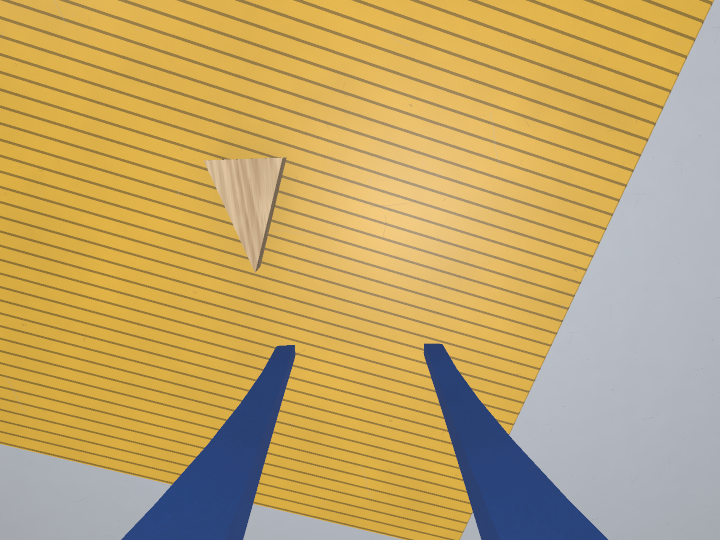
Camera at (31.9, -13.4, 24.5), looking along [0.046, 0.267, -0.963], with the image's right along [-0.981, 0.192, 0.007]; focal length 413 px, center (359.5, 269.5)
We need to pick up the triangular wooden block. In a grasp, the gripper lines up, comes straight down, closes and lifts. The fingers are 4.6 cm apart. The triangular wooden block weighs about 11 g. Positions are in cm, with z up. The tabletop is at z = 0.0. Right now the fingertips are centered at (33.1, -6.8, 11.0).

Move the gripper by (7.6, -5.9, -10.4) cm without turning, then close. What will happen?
A finger hits the triangular wooden block on the way in.

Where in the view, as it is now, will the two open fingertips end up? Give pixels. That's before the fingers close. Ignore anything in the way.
(168, 197) and (248, 196)

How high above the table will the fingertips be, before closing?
0.6 cm
